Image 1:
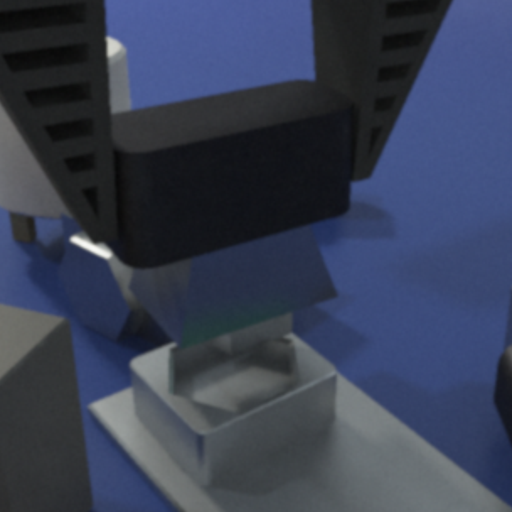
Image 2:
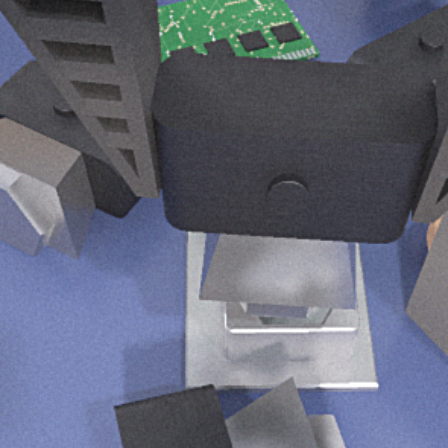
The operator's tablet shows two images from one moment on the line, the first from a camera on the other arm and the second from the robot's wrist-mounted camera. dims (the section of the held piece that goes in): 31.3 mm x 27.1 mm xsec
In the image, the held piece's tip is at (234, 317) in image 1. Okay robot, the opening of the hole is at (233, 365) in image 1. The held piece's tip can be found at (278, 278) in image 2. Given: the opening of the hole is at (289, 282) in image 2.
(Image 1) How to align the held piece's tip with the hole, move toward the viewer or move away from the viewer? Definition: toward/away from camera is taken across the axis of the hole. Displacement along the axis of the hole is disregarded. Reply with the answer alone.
Toward
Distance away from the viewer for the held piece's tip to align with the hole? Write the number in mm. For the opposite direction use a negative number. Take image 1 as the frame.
-7.2
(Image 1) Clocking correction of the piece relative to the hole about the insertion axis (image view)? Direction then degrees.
CCW 5 deg
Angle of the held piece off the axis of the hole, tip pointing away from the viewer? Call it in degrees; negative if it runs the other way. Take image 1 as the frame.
0
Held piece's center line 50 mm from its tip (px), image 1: (226, 118)
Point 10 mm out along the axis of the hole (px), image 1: (232, 329)
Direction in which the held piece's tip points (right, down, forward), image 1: [-0.04, 0.89, 0.46]
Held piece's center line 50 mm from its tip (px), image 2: (295, 103)
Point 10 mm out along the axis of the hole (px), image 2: (292, 257)
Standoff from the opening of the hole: 8.5 mm
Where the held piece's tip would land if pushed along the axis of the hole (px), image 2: (276, 299)
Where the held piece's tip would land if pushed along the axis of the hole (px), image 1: (235, 347)
